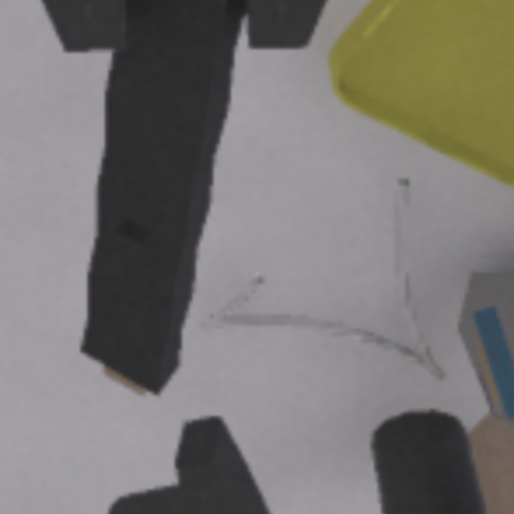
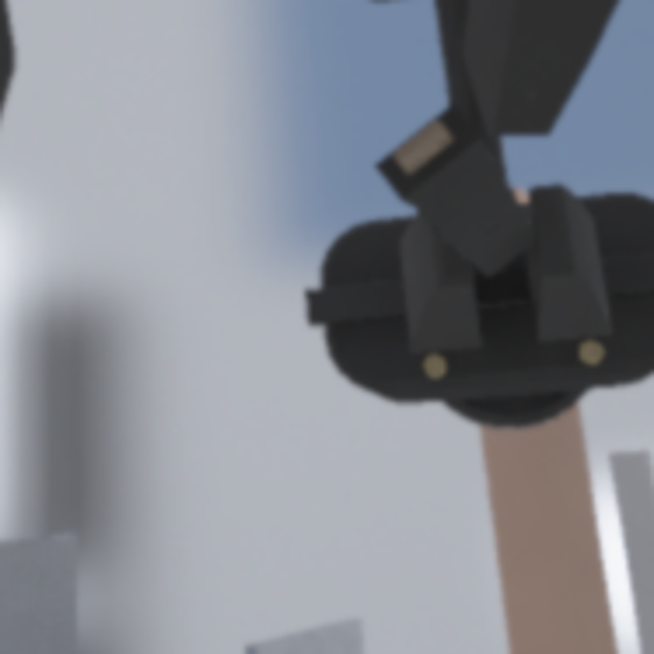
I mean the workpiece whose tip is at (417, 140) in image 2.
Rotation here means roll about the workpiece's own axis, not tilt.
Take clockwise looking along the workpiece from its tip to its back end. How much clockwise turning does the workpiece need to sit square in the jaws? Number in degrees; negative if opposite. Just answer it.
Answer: 30

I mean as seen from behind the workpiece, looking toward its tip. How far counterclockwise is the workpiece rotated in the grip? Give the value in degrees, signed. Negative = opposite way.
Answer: -30

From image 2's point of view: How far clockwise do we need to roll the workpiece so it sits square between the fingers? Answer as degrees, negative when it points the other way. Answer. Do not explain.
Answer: 30
